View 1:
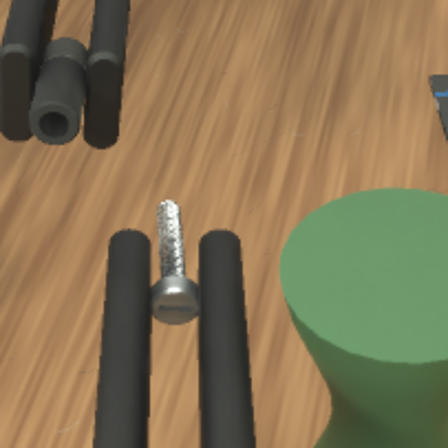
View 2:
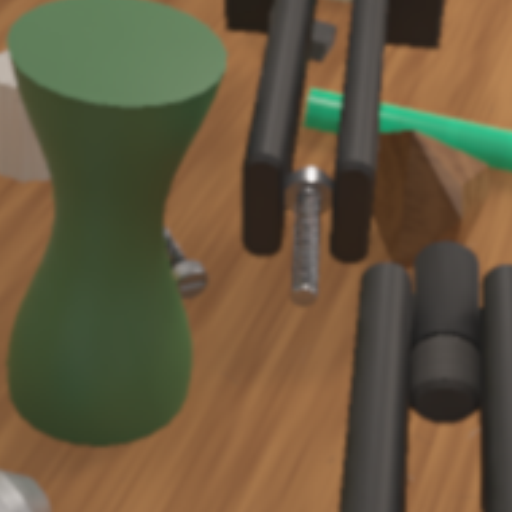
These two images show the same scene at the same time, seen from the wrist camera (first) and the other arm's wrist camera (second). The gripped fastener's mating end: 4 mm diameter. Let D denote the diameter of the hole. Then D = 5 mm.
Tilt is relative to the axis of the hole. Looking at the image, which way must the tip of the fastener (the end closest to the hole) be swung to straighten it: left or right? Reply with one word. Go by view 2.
left
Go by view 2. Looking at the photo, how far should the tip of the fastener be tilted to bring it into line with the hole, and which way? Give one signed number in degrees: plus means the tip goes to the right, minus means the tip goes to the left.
-3°
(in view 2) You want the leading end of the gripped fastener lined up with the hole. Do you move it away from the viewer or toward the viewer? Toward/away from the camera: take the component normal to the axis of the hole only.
Toward
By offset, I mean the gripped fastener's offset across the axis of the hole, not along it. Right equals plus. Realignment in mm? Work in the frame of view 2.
19.0 mm
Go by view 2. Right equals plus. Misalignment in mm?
-19.0 mm
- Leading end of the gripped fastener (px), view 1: [168, 209]
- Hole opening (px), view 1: [54, 124]
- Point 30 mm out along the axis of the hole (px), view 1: [33, 235]
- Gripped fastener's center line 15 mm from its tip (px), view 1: [172, 267]
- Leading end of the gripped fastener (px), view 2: [303, 297]
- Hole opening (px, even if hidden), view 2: [446, 262]
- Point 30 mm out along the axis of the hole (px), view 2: [448, 119]
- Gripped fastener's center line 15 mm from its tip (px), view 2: [307, 226]
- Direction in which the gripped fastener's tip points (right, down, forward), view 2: [0.04, 0.68, -0.73]
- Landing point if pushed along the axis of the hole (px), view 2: [300, 321]
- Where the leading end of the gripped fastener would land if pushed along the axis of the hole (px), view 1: [168, 193]
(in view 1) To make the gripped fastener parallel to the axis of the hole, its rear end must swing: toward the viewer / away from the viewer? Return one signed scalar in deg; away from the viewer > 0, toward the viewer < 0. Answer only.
-1
